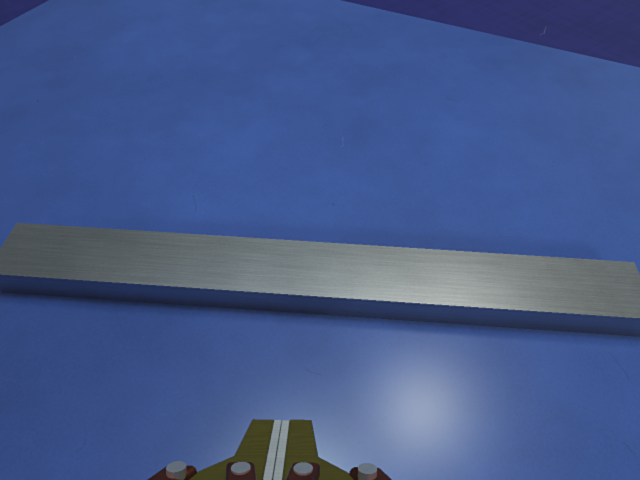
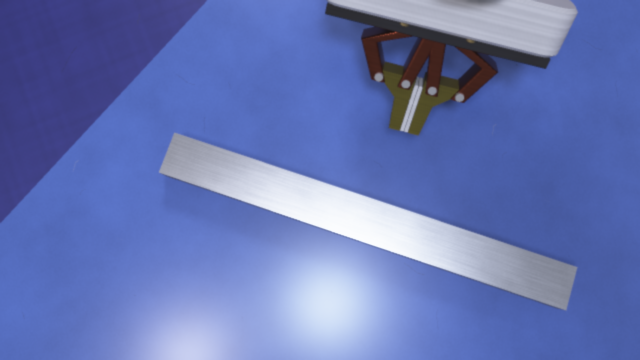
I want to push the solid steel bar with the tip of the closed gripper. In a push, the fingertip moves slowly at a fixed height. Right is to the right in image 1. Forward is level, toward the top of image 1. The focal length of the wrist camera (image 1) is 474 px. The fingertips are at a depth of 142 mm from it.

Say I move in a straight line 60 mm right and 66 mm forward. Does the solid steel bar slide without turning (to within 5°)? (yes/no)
no
